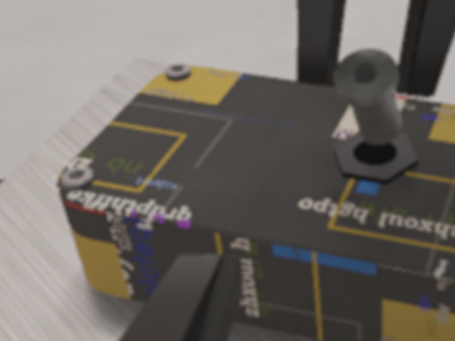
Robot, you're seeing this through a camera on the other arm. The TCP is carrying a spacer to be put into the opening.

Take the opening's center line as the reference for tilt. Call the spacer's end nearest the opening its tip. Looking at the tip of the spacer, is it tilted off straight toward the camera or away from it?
Away

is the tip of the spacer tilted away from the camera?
yes

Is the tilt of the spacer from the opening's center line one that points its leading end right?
yes

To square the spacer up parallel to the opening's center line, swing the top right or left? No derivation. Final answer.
right

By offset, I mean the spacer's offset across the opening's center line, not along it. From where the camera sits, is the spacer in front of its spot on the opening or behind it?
in front

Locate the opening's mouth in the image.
(375,152)

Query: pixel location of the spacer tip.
(380,126)

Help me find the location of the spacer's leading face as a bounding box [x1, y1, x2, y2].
[358, 108, 402, 144]

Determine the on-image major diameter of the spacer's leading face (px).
44 px

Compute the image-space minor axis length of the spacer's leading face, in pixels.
35 px

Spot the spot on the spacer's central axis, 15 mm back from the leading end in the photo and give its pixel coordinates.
(366,77)

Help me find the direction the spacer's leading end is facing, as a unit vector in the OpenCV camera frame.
[0.13, 0.57, 0.81]

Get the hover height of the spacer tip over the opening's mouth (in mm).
7.2 mm

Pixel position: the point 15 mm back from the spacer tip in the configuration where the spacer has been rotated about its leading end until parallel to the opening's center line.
(380,57)

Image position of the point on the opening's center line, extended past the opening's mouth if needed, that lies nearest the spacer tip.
(374,122)

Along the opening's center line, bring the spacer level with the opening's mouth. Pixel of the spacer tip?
(380,156)
